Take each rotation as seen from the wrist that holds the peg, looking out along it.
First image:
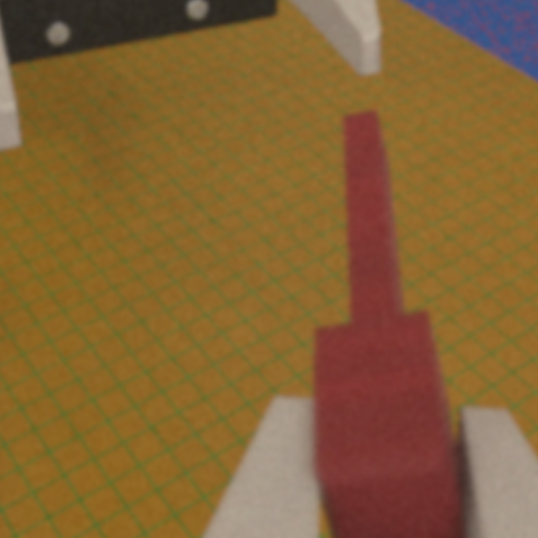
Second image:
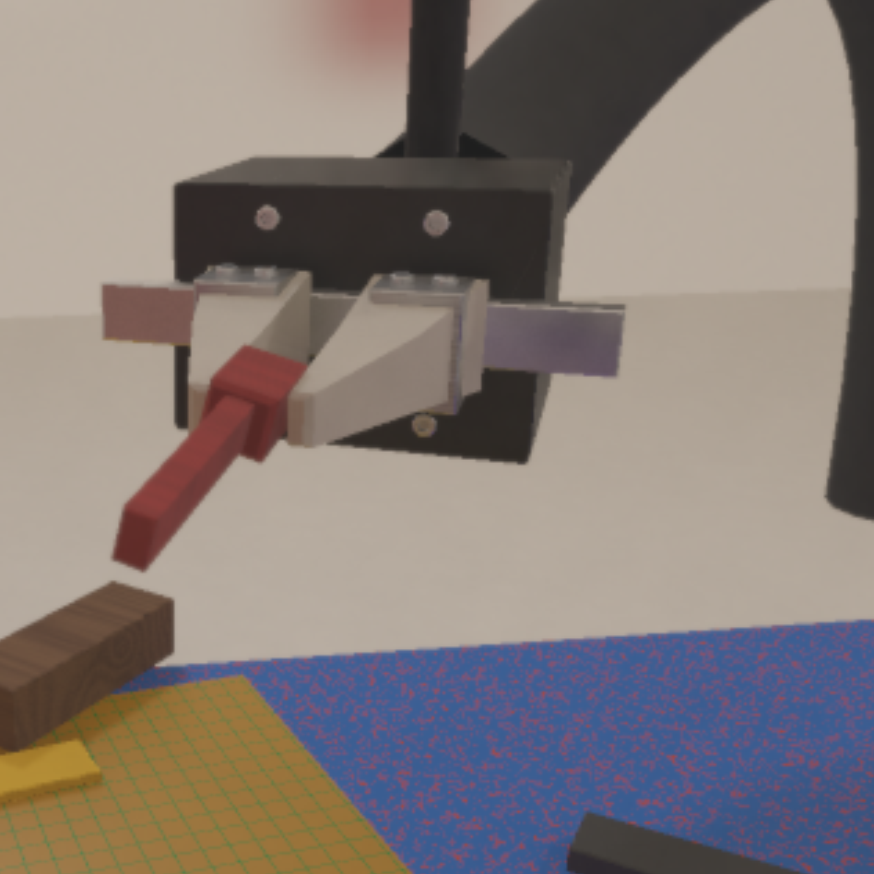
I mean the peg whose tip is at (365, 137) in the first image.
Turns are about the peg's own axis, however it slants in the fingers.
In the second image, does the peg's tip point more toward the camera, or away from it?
Toward

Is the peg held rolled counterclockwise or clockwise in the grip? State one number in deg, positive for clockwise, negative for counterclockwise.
-15
